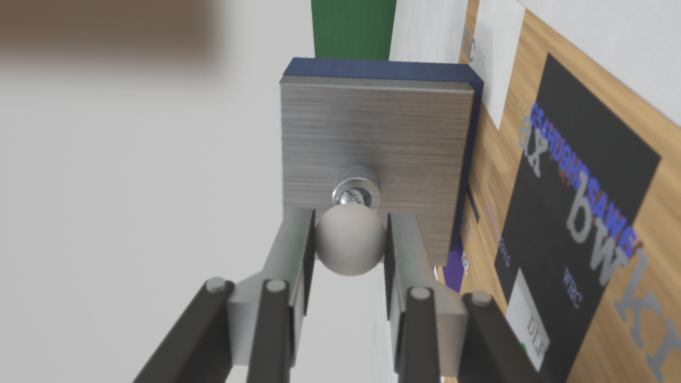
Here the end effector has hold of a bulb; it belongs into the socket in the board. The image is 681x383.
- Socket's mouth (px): (357, 200)
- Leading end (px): (351, 201)
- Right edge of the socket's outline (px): (372, 200)
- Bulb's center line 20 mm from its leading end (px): (350, 228)
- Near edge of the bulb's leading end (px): (351, 188)
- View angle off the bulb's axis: 28.7°
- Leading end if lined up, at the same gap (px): (356, 213)
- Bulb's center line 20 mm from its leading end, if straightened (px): (350, 228)

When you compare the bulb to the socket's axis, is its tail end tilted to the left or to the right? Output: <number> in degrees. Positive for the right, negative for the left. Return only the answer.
0.3

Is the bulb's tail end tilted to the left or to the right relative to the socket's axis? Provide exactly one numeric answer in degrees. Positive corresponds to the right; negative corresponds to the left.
0.3

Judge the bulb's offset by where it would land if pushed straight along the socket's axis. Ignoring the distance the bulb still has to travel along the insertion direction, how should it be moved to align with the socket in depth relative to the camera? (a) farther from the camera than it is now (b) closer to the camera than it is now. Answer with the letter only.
a

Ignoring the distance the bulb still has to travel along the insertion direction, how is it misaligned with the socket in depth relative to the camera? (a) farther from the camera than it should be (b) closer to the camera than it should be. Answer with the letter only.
b

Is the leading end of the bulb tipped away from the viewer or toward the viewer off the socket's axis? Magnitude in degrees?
Toward, 0.9°

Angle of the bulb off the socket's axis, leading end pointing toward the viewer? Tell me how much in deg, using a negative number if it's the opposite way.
0.9
